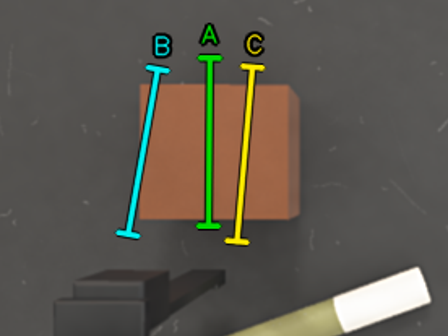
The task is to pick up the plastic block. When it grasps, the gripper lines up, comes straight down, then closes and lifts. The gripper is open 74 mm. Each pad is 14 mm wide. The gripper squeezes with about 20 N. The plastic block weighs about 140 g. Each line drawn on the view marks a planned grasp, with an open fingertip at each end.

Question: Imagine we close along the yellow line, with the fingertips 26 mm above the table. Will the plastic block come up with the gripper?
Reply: Yes.
